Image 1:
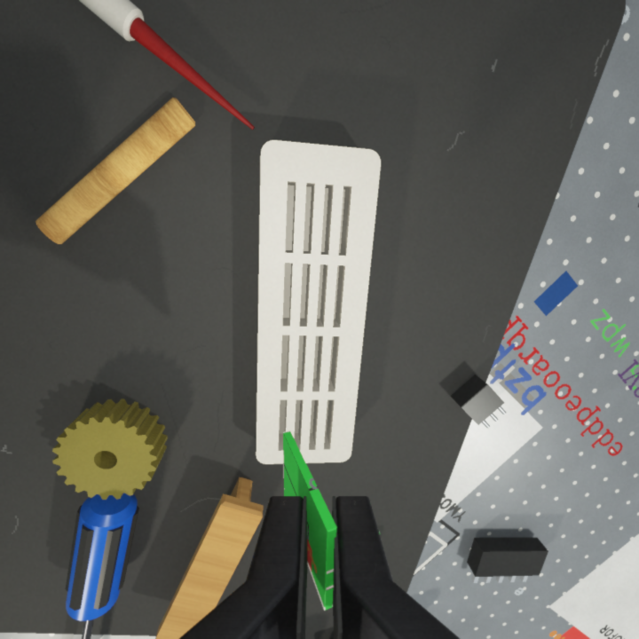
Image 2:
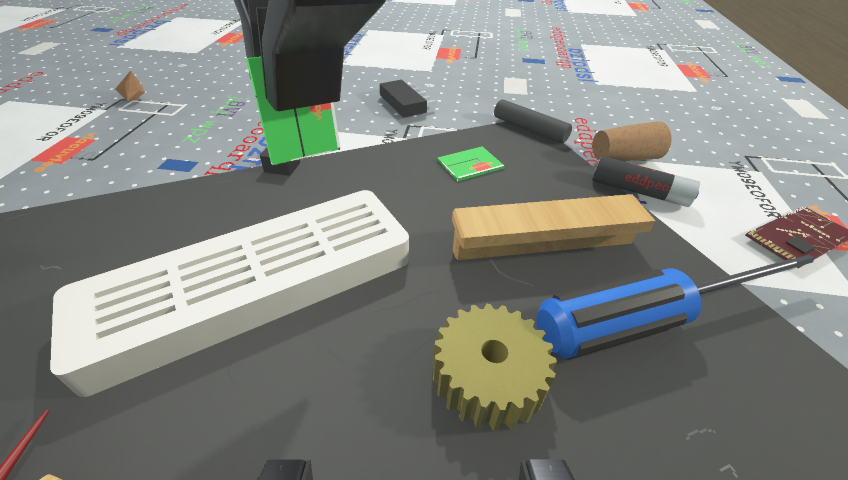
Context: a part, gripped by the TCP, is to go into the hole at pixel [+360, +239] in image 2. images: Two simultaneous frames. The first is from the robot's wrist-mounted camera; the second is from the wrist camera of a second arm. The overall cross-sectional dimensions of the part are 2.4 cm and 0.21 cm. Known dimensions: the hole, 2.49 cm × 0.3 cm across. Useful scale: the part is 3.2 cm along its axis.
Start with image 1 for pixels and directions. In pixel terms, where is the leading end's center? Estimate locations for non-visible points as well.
[286, 465]
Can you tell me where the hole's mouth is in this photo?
[282, 425]
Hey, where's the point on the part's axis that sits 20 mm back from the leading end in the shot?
[310, 523]
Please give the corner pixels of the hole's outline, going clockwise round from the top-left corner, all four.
[279, 399], [287, 399], [285, 450], [278, 450]
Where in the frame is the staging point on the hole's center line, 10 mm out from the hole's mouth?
[282, 439]
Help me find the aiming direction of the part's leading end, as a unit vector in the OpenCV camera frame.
[-0.37, -0.32, 0.87]
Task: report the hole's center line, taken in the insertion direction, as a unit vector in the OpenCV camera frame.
[-0.12, -0.27, 0.96]
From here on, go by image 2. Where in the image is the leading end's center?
[307, 156]
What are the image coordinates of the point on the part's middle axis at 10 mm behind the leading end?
[301, 126]
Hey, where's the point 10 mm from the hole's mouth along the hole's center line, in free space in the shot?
[359, 221]
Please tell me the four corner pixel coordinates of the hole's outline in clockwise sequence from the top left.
[332, 247], [385, 227], [388, 231], [335, 251]
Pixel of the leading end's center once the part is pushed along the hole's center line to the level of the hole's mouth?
[324, 252]
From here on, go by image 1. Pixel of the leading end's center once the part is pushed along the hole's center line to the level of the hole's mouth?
[284, 391]
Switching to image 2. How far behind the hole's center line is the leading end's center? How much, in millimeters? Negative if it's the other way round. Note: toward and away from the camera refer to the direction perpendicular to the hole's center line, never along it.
-5.0
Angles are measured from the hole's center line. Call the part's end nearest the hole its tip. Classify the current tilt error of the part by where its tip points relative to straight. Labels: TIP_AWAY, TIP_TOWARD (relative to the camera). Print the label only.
TIP_TOWARD
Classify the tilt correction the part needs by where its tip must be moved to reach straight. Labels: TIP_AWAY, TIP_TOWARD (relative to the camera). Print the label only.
TIP_AWAY
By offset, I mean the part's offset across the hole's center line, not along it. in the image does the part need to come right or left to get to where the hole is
right
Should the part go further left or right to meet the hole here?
right
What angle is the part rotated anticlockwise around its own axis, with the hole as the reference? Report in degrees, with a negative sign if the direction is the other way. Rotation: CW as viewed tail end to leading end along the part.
3.4
